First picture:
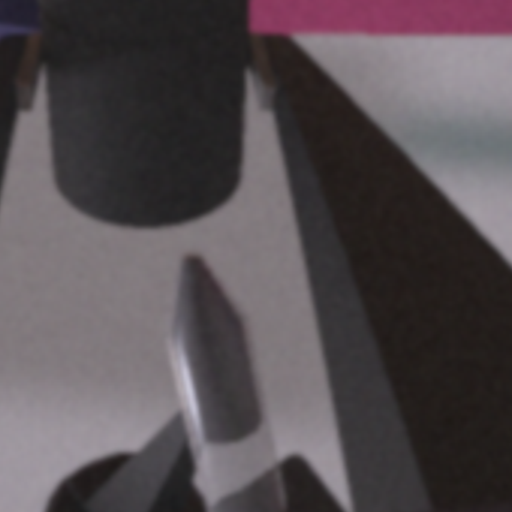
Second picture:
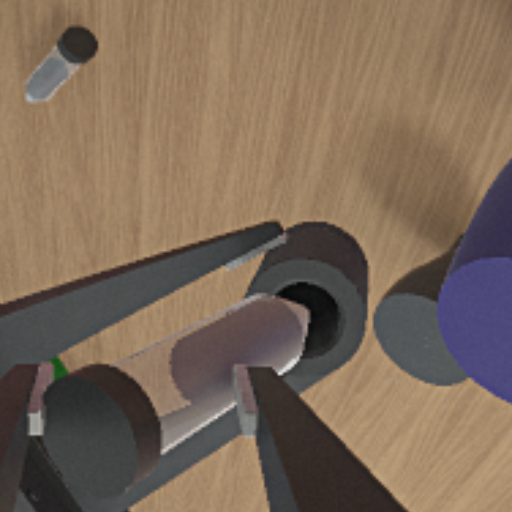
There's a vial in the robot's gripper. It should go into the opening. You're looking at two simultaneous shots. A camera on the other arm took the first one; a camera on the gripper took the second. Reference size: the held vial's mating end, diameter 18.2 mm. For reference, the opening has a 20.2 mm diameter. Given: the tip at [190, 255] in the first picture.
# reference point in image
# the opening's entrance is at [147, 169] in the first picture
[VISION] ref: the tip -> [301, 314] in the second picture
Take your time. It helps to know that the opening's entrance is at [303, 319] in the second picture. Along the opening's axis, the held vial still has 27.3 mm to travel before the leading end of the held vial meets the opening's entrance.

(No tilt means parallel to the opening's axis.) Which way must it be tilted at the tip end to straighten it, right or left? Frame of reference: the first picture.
right

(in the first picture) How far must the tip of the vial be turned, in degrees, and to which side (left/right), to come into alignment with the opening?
12 degrees, right

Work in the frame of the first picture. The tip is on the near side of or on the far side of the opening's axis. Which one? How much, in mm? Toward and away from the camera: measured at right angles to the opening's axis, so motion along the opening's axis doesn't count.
7.0 mm to the far side

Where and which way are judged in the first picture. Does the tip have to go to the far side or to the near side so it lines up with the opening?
near side

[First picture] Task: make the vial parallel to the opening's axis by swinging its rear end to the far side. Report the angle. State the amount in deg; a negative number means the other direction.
19

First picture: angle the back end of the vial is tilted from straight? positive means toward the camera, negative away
+19°

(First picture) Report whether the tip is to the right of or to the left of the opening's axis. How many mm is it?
8.3 mm right

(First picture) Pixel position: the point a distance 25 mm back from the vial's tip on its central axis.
[213, 358]

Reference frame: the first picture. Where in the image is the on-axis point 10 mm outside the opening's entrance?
[148, 212]

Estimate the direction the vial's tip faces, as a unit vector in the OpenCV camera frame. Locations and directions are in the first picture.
[-0.22, -0.96, -0.18]

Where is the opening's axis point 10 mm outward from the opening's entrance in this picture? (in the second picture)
[299, 331]

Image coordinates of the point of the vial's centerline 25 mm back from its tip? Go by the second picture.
[247, 345]

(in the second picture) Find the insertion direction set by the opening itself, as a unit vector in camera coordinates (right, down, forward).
[0.26, -0.42, 0.87]

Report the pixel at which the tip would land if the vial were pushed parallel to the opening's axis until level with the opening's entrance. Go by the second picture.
[310, 281]

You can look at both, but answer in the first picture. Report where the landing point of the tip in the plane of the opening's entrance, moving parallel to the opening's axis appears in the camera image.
[192, 147]
